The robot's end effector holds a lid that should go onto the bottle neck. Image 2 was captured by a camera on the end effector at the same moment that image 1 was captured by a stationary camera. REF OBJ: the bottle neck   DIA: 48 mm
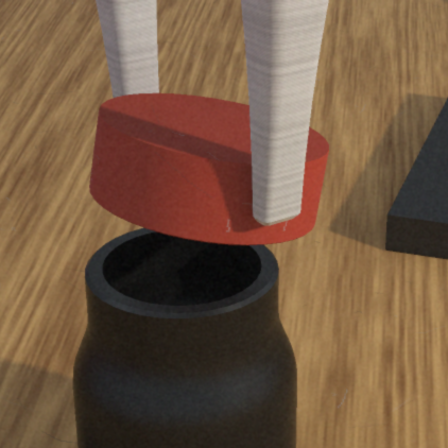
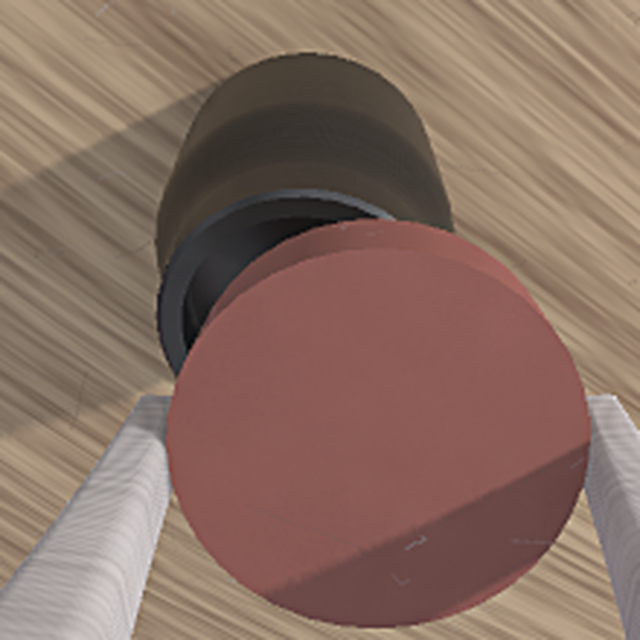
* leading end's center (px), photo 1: [203, 203]
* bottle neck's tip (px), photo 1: [182, 265]
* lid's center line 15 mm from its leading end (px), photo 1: [213, 142]
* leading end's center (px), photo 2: [376, 400]
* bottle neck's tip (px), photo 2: [302, 327]
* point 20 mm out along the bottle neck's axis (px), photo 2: [299, 395]
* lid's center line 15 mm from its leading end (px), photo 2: [378, 442]
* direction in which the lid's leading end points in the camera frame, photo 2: [-0.02, -0.05, 1.00]
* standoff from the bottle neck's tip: 21.8 mm
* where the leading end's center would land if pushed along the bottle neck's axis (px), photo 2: [369, 326]
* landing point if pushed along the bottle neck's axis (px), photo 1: [205, 283]
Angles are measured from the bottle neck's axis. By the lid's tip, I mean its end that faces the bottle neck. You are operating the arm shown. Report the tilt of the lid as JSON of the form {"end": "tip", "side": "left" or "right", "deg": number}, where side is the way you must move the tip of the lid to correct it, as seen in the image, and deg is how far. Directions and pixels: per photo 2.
{"end": "tip", "side": "left", "deg": 2}
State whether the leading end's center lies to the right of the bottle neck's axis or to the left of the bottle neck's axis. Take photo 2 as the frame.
right
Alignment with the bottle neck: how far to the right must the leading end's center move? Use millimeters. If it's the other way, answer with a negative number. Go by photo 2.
-10.9
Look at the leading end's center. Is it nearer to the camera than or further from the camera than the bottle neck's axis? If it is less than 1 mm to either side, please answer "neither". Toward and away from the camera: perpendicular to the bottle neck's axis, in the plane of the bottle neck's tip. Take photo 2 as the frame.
neither
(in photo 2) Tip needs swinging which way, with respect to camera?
Toward the camera.
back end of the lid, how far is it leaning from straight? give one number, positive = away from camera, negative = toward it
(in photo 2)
-12°
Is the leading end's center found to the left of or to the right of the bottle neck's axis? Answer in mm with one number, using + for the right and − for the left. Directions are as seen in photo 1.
+5.6
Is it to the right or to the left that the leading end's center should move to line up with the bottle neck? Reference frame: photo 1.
left
